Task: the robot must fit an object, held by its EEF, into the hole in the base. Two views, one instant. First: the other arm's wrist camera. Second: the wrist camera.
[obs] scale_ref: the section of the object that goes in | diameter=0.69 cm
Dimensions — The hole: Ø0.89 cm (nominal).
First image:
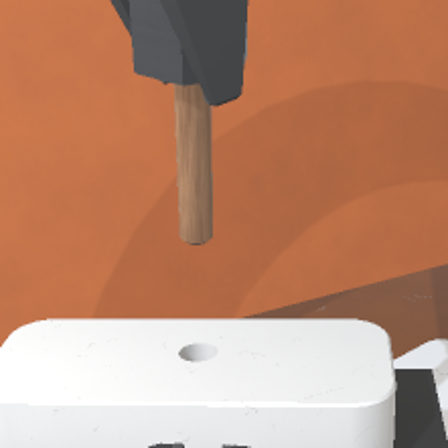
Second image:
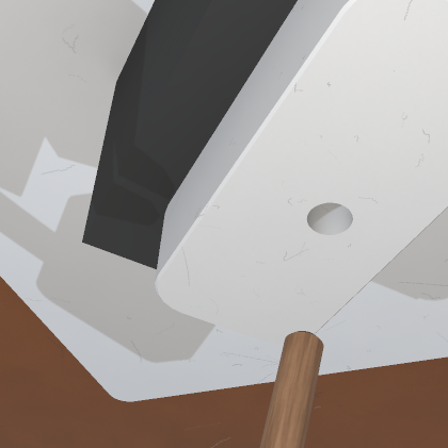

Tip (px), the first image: [196, 239]
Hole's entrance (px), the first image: [198, 352]
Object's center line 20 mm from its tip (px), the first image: [194, 148]
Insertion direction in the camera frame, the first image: [0.05, 0.89, 0.45]
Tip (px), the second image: [305, 339]
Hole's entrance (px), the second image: [329, 219]
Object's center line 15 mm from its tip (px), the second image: [289, 411]
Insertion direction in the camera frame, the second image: [0.03, -0.85, 0.53]
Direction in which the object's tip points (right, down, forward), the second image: [0.18, -0.82, 0.54]
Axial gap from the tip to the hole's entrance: 29 mm
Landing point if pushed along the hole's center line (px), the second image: [307, 218]
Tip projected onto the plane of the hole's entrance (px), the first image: [205, 360]
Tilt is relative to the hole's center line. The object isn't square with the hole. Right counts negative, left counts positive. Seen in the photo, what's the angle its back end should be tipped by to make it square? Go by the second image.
-8.9°
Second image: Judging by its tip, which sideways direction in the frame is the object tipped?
Right
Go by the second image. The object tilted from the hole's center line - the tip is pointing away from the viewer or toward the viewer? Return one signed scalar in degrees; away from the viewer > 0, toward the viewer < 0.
+1.1
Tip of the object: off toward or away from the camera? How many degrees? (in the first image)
Away, 8.6°
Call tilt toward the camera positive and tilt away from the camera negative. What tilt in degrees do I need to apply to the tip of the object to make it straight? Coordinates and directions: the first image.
+8.6°
